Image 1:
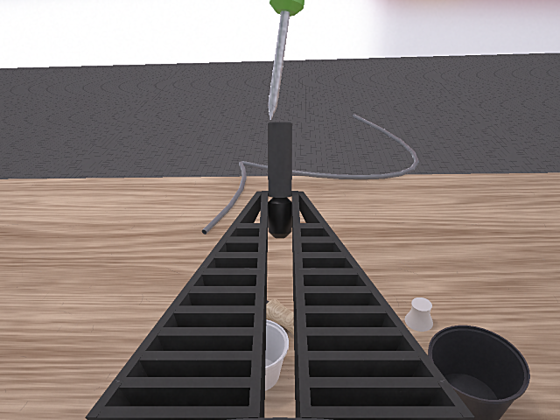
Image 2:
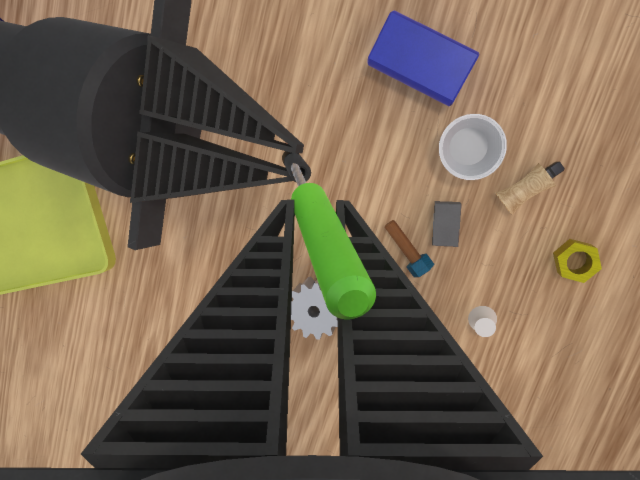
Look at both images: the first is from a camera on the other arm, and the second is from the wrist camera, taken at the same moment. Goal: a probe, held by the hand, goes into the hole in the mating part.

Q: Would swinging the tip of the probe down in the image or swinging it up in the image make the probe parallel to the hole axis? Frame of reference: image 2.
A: down

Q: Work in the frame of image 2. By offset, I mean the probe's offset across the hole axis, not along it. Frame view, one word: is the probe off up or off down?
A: up

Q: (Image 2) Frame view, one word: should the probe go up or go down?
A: down
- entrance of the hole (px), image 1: [279, 122]
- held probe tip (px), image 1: [270, 120]
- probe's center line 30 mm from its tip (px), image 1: [284, 16]
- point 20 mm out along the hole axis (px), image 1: [279, 54]
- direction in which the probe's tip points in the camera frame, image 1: [-0.14, 0.98, 0.11]
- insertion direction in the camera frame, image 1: [0.00, 0.99, 0.17]
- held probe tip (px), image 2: [293, 163]
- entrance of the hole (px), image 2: [300, 173]
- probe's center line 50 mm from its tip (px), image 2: [318, 223]
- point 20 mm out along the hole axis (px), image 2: [308, 184]
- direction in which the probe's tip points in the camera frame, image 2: [-0.18, -0.44, 0.88]
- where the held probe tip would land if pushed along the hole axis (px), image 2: [293, 163]
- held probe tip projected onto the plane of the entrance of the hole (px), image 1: [270, 121]

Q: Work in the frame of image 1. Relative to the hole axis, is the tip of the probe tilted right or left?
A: left

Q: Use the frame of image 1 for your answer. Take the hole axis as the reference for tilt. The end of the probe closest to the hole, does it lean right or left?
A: It leans left.
